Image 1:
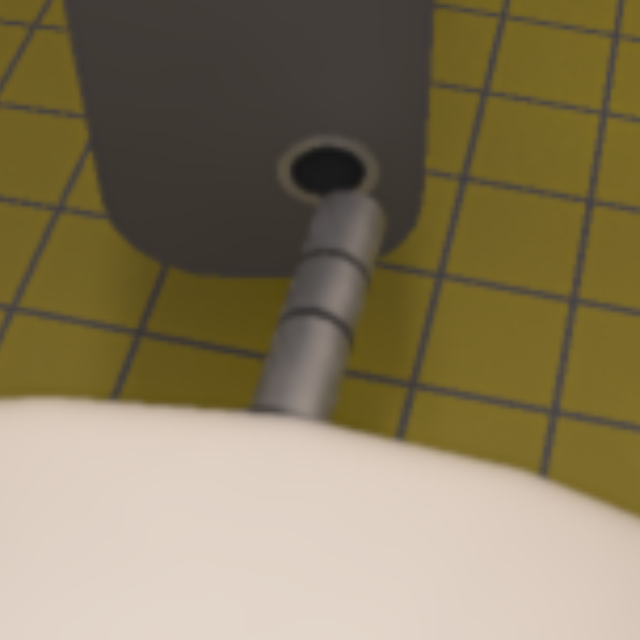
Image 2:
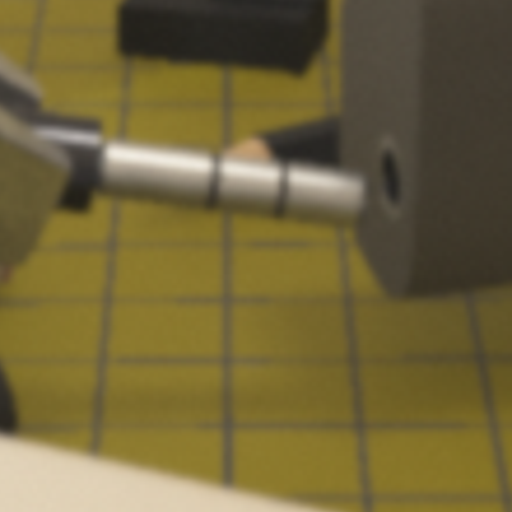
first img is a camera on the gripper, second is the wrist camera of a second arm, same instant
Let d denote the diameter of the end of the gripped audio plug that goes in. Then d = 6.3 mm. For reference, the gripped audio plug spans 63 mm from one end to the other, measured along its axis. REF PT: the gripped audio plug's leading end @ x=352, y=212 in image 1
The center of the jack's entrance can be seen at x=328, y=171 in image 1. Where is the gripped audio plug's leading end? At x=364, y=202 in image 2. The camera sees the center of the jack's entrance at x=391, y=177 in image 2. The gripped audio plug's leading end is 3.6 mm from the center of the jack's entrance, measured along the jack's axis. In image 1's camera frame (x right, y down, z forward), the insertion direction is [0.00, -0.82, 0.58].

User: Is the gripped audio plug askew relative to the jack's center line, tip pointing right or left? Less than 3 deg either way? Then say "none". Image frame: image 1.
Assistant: right
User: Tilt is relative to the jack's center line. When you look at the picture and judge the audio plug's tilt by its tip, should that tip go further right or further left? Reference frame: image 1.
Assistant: The tip should go further left.
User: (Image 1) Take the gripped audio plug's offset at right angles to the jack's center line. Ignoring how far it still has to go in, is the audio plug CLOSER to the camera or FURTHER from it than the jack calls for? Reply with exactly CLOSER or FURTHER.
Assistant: FURTHER
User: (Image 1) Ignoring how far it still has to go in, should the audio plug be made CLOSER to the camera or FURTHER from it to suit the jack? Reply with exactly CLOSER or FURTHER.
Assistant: CLOSER
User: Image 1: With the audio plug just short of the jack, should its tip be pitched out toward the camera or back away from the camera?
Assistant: Out toward the camera
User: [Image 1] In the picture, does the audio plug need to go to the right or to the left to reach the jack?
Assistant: It needs to go to the left.
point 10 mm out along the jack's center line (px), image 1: x=327, y=256
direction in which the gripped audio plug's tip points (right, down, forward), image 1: [0.19, -0.69, 0.70]
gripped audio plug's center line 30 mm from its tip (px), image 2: x=95, y=166
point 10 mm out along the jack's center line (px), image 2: x=303, y=188
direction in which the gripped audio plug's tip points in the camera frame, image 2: [0.99, 0.13, 0.04]
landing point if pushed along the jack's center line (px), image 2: x=396, y=198
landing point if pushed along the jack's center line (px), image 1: x=352, y=182
